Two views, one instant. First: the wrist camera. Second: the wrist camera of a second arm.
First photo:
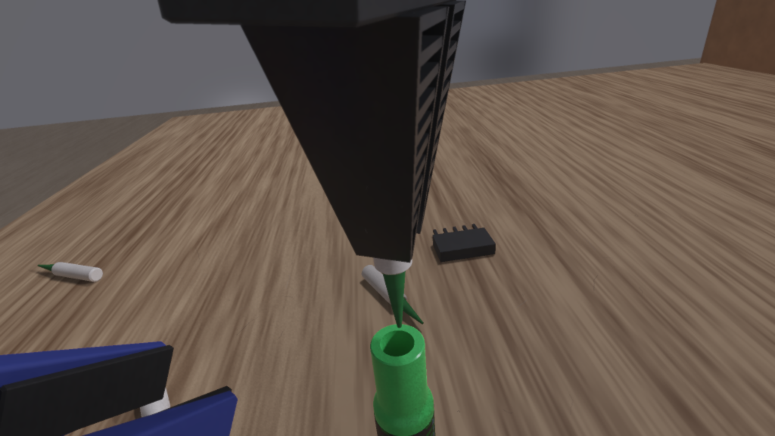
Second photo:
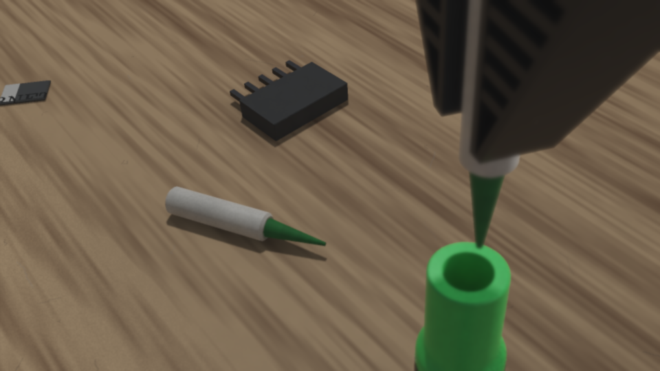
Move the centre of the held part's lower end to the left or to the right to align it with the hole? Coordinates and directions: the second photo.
Left
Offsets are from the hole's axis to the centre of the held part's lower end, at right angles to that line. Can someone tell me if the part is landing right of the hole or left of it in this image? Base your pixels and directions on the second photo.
It's landing right of it.
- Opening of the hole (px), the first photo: (397, 342)
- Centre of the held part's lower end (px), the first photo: (399, 326)
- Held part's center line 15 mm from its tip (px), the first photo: (395, 287)
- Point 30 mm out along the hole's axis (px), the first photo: (389, 265)
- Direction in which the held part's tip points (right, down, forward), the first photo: [0.09, 0.88, 0.47]
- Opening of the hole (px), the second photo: (468, 271)
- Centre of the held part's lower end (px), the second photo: (479, 246)
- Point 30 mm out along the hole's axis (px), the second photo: (479, 163)
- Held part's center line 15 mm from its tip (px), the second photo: (484, 192)
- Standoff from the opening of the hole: 7.9 mm
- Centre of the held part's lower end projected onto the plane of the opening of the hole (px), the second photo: (476, 272)
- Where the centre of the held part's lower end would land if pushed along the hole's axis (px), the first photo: (401, 345)
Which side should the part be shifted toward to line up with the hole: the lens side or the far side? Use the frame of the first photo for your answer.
the far side
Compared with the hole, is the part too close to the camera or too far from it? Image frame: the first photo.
Too close
